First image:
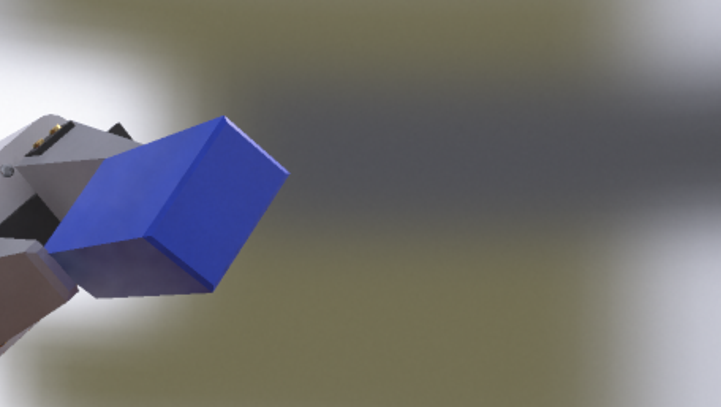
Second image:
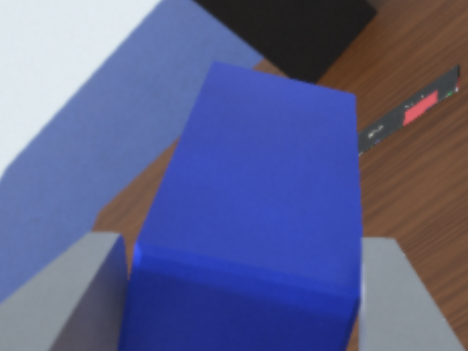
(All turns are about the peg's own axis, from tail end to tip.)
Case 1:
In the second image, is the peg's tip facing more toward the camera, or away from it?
Away
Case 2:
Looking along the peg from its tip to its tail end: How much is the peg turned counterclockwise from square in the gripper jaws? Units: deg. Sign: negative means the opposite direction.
13
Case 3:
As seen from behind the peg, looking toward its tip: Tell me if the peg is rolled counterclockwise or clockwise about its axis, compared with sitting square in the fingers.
Clockwise
